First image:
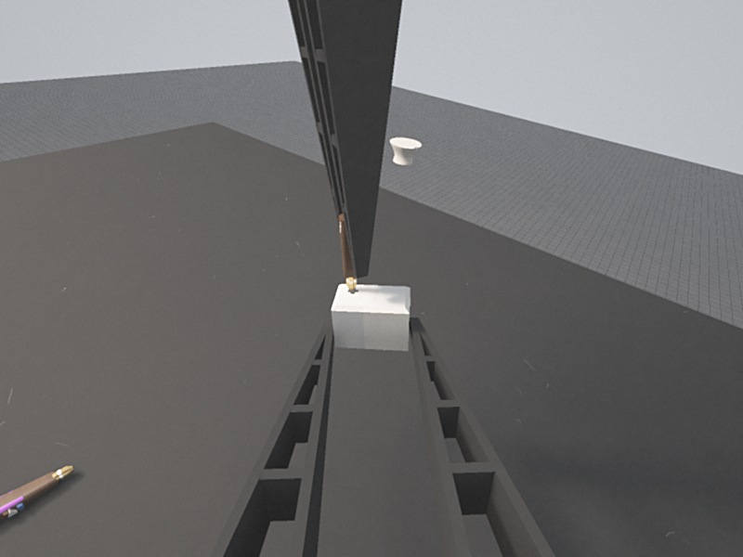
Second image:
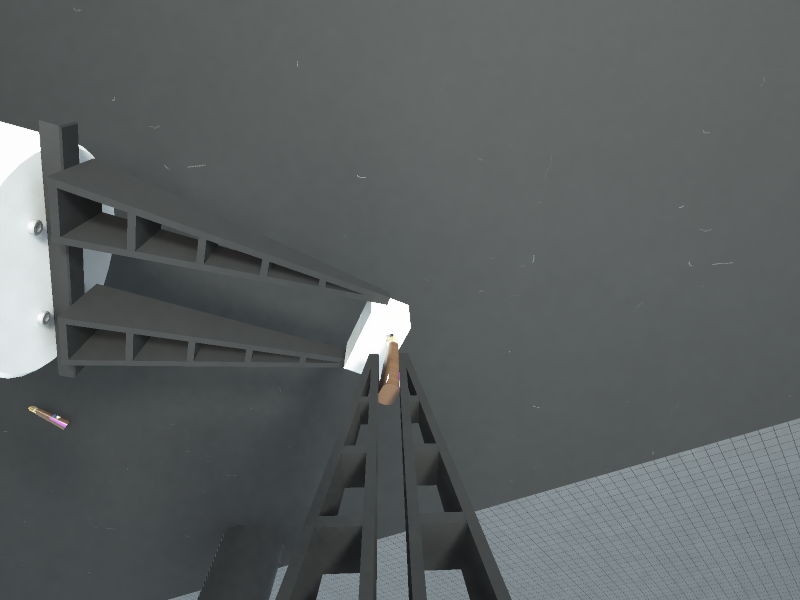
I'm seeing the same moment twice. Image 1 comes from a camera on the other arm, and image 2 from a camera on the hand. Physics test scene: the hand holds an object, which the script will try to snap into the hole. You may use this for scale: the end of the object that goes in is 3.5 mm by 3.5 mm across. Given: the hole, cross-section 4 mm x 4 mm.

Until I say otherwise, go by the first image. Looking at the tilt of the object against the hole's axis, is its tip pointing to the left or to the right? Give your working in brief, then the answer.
Tip at x=351, y=289
10 mm back along its center line: x=351, y=266
If it were straight, that would be at x=349, y=266
The difference has a component of 2.0 px to the right
At about 2.79 px/mm, that's 2.0 / 2.79 = 0.7 mm
Its tail end leans asin(0.7 / 10) = 4° that way, so its tip points to the left
=> Left
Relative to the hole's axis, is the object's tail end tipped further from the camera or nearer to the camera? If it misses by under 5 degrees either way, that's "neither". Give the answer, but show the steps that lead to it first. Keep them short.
If it were straight, the object would be seen about 56° from end-on
It's seen about 53° from end-on
Its tail end leans 56 - 53 = 3° nearer to the camera, so its tip points further from the camera
=> neither
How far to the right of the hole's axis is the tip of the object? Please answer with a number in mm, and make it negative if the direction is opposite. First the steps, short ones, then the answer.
Tip at x=351, y=289, hole at x=353, y=290
Gap along the axis ≈ 0.2 mm
Pushed straight in, it lands at x=351, y=289
Its miss has a component of 1.5 px to the left
Scale that way ≈ 2.69 px/mm
Offset = 1.5 / 2.69 = 0.6 mm
=> -0.6
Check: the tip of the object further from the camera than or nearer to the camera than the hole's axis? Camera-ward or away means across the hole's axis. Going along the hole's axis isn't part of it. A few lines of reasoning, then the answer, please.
The first image: tip at x=351, y=289, hole at x=353, y=290
The second image: tip at x=393, y=337, hole at x=390, y=338
Let g be the gap along the axis, d the offset away from the first image's camera, and s the offset to the right in the first image
s ≈ -0.6 mm
In the first image it looks 0.8 mm out along the axis: 0.83 g + 0.56 d = 0.8
In the second image it looks 1.1 mm across the axis (right is positive): 0.97 d - 0.25 s = 1.1
Solving: g = 0.3 mm, d = 1.0 mm
=> Further
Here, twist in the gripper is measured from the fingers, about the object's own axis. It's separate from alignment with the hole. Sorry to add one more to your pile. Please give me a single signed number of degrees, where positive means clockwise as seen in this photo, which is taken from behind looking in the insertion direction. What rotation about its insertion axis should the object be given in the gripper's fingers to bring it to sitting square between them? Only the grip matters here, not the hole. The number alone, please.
-24
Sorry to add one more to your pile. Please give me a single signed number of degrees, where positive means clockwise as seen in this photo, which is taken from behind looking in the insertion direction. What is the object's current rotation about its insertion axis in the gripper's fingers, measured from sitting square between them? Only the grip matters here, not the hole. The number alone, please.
24
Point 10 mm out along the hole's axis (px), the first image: x=351, y=267
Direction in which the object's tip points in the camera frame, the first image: [-0.04, 0.82, 0.58]
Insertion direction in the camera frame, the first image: [0.03, 0.84, 0.54]
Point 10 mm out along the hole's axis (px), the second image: x=390, y=354
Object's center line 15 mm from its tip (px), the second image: x=390, y=364
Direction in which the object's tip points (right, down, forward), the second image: [0.04, -0.53, 0.85]
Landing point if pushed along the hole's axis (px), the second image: x=393, y=337
